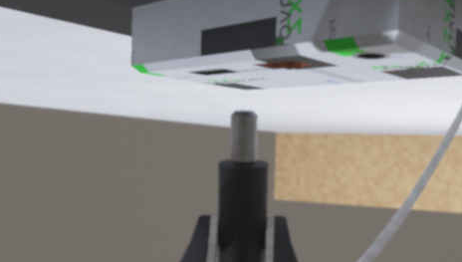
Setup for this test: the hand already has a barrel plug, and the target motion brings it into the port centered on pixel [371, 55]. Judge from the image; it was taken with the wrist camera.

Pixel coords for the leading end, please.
(244, 110)
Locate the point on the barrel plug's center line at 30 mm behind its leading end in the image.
(242, 249)
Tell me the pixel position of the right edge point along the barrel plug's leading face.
(253, 111)
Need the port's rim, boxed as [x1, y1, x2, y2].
[357, 53, 385, 58]
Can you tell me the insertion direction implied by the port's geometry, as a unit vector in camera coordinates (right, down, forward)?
[0.03, -1.00, -0.01]
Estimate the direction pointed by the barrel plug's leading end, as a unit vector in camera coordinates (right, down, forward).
[0.04, -0.98, -0.18]
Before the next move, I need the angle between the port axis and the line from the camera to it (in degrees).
79.1°
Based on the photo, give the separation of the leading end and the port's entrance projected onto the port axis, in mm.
12.9 mm
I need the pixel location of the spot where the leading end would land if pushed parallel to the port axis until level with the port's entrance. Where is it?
(246, 47)
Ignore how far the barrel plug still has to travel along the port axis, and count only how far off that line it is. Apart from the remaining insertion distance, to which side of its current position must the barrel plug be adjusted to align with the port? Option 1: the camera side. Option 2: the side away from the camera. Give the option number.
2
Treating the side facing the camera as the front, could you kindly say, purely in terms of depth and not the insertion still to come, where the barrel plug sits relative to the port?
In front of it
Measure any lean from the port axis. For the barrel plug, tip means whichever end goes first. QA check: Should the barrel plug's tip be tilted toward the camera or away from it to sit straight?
The tip should be tilted 10.0° away from the camera.
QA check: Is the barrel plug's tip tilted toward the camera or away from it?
The tip is tilted 10.0° toward the camera.
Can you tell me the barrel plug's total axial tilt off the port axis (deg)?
10.0°
